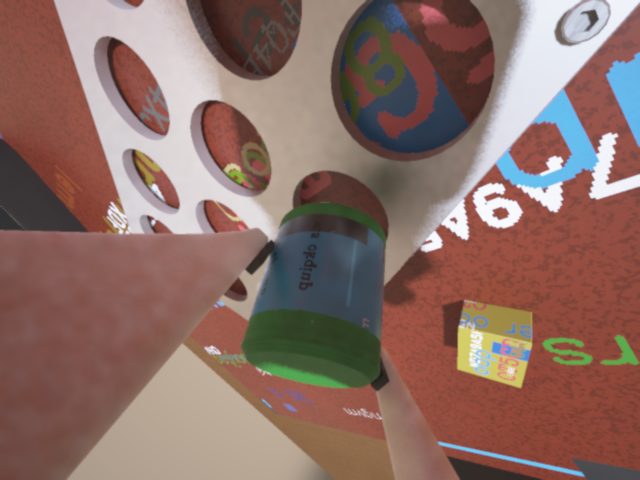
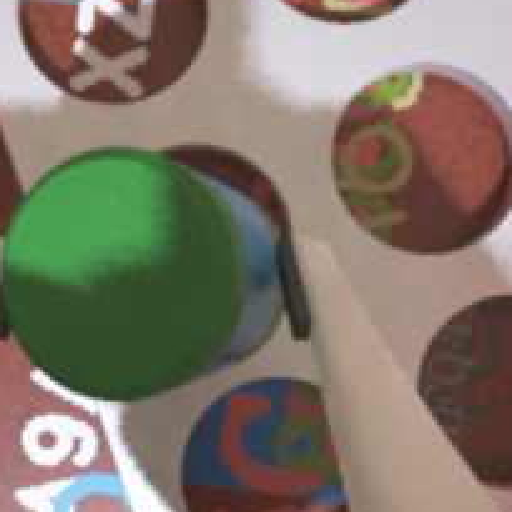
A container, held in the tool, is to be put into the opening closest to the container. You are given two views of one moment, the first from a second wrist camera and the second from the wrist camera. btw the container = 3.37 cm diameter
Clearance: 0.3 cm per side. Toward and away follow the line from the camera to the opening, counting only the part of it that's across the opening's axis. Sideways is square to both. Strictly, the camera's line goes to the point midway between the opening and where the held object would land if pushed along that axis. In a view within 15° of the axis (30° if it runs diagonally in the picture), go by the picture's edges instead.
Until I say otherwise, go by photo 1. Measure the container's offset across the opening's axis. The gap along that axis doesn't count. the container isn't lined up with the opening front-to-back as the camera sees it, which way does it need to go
back, away from the camera
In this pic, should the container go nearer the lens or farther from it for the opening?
Farther
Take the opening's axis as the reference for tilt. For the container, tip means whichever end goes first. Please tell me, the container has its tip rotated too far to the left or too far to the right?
Too far to the left.
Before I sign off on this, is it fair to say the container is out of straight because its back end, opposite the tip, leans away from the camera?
Yes
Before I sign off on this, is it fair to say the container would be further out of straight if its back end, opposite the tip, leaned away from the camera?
Yes
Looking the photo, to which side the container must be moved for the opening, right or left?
Left
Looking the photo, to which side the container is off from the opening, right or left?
Right
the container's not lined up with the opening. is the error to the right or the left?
to the right
